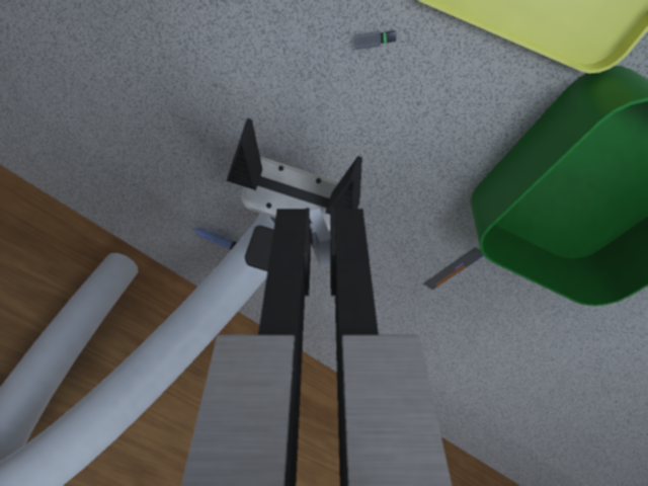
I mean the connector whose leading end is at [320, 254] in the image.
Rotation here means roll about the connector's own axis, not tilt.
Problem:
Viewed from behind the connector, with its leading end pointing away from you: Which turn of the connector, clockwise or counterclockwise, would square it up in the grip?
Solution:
clockwise

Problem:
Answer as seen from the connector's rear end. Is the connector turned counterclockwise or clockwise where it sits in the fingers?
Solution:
counterclockwise

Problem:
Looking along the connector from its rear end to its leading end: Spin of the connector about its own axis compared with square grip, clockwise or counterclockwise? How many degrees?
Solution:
counterclockwise, 19°
